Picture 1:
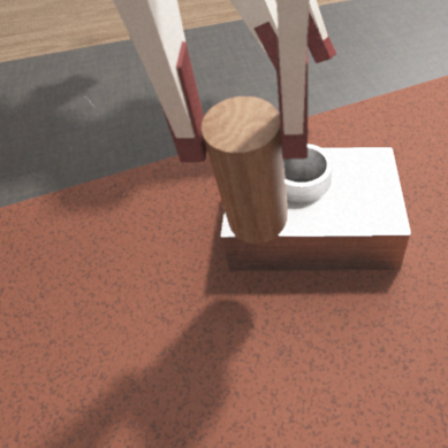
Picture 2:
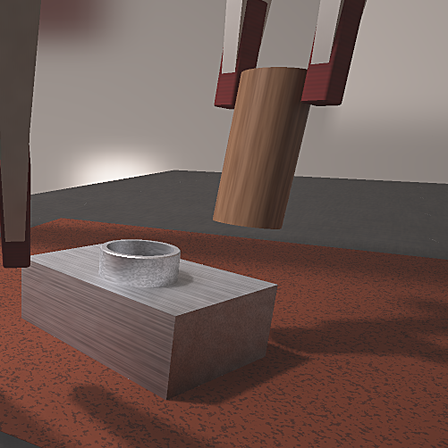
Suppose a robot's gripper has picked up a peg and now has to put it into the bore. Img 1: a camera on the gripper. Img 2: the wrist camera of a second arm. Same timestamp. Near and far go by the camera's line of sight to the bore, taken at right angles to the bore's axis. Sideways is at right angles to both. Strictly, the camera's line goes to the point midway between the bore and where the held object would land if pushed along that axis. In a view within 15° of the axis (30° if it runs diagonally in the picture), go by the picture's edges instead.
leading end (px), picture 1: (258, 217)
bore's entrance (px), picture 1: (301, 164)
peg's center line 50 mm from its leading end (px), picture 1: (243, 137)
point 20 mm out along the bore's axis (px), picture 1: (301, 134)
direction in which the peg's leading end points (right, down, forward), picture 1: [0.03, 0.62, 0.78]
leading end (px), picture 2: (246, 223)
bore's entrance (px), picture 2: (139, 247)
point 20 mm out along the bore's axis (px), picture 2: (143, 197)
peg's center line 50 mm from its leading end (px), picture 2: (274, 93)
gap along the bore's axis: 8.6 mm
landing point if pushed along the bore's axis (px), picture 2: (243, 244)
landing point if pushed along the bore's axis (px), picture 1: (259, 229)
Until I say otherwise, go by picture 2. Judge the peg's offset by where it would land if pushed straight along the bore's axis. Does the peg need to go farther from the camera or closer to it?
Closer to the camera, by 21.7 mm.
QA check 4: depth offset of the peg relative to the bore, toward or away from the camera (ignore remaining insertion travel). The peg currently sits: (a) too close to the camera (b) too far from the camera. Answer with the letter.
b
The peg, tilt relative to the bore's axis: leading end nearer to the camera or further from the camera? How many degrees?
nearer, 4°
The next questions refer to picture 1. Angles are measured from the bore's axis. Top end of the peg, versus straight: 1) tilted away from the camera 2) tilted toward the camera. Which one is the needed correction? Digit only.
1
